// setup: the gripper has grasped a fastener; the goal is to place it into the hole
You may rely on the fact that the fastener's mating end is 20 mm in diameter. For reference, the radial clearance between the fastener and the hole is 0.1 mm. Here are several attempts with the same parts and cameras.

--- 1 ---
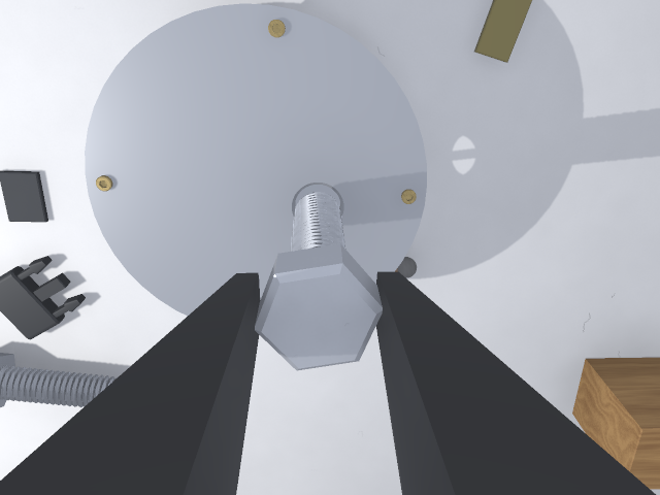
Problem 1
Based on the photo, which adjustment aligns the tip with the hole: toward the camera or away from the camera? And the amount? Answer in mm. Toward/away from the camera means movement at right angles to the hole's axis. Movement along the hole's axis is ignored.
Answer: 0.0 mm

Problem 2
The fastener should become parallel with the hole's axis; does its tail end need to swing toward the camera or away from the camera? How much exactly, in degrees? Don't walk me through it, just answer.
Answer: 0 degrees

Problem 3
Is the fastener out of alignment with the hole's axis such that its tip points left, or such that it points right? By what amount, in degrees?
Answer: 0 degrees

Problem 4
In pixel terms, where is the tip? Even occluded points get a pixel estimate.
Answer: (317, 213)

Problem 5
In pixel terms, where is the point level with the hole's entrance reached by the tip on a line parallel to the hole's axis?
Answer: (317, 207)

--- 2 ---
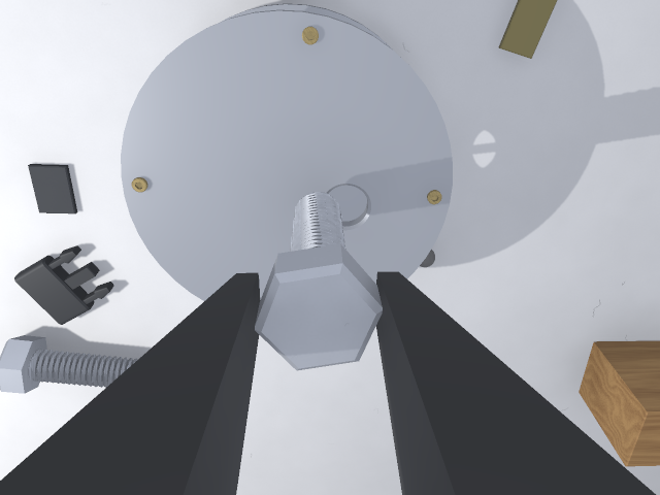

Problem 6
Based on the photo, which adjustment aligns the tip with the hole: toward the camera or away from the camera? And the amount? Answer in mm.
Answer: Away, 4.0 mm

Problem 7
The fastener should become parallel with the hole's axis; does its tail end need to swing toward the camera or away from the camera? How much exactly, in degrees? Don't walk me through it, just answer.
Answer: Away, 4 degrees

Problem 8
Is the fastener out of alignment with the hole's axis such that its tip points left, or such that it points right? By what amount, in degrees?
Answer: 0 degrees

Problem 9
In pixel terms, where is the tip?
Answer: (317, 213)

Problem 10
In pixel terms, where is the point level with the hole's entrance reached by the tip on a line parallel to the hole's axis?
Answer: (317, 201)
